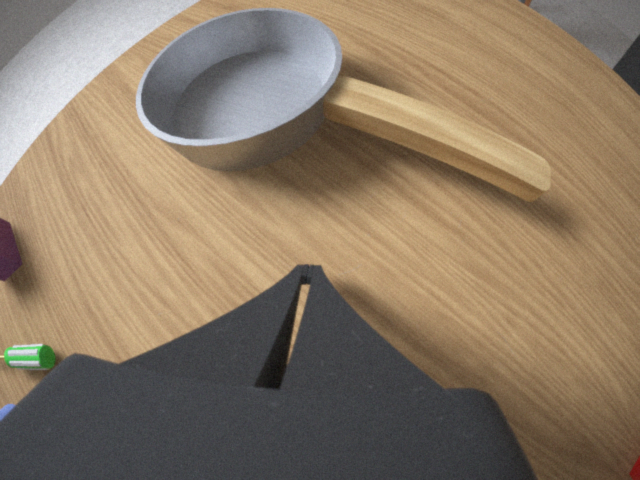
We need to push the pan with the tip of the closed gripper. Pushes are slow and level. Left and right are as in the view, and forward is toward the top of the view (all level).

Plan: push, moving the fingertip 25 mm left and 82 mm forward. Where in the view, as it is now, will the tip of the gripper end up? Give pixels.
[267, 127]

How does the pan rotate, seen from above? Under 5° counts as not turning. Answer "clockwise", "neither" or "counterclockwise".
neither
